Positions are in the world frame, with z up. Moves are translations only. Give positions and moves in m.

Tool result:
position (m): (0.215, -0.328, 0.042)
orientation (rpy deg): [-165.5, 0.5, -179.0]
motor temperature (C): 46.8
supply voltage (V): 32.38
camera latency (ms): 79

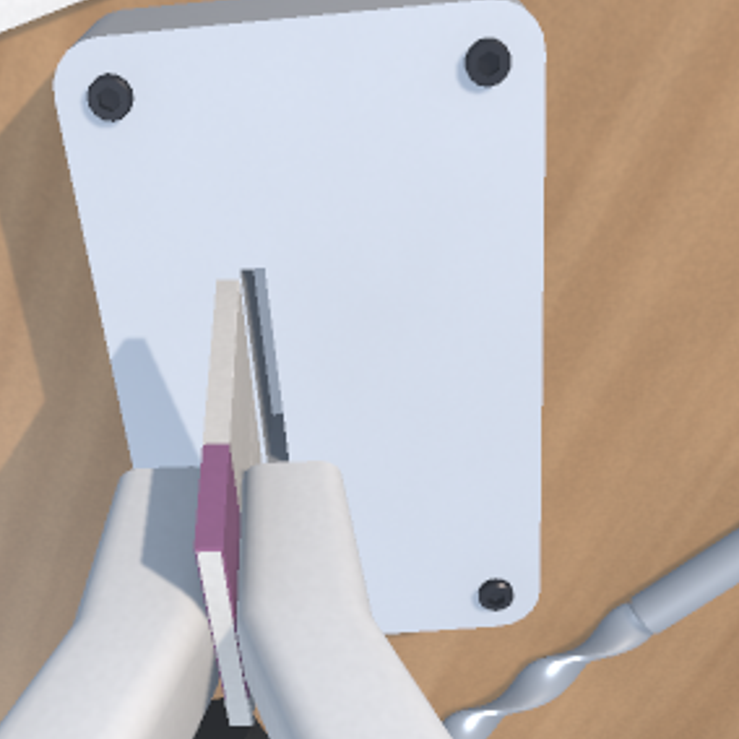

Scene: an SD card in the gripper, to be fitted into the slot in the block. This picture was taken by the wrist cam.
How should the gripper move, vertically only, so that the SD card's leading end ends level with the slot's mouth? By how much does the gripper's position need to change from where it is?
(0.000, 0.000, -0.011)
